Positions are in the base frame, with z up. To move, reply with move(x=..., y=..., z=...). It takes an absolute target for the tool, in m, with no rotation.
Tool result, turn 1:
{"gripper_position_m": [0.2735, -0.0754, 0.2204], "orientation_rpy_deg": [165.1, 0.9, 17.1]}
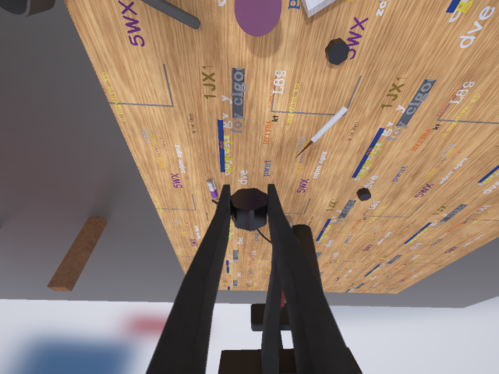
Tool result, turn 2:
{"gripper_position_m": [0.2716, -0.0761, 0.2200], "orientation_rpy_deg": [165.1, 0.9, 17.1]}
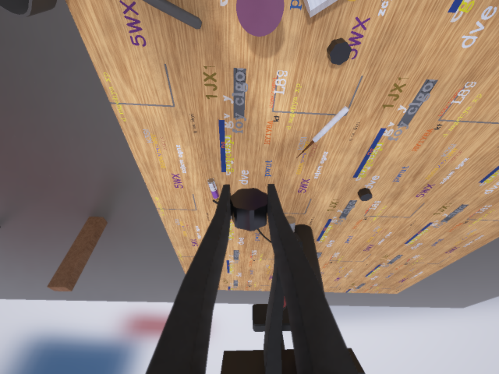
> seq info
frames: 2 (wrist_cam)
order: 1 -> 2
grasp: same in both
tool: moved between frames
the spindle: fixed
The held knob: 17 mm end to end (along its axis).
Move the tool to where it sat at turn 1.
move(x=0.2735, y=-0.0754, z=0.2204)
